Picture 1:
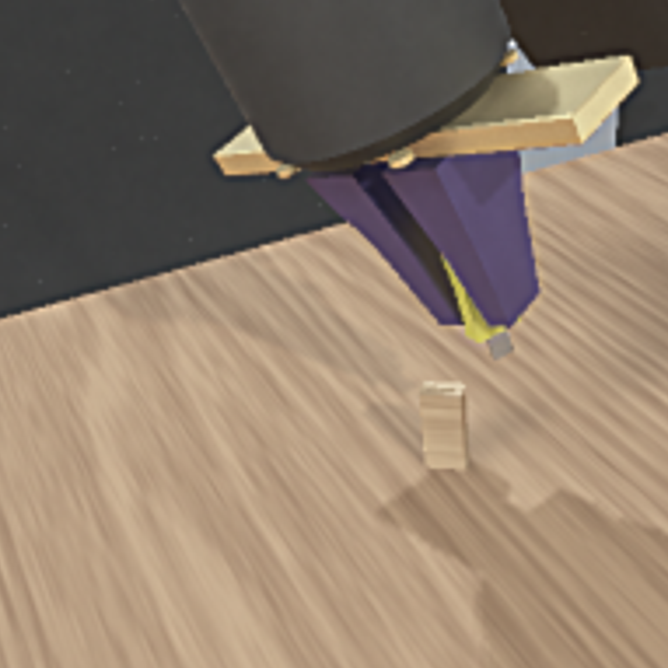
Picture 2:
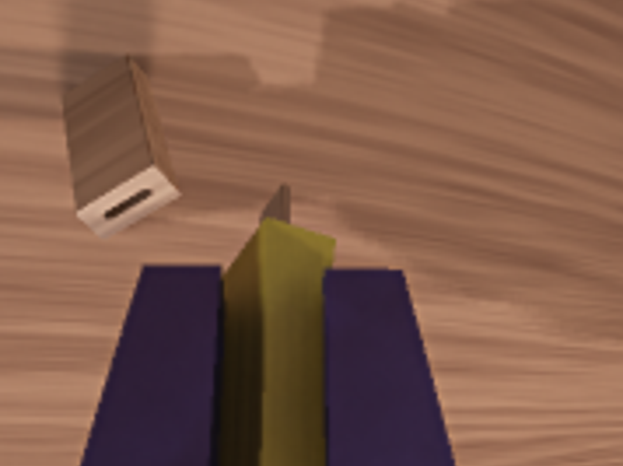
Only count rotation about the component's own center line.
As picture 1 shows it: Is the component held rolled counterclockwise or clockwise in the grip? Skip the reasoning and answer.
Clockwise

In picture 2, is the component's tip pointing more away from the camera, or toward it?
Away
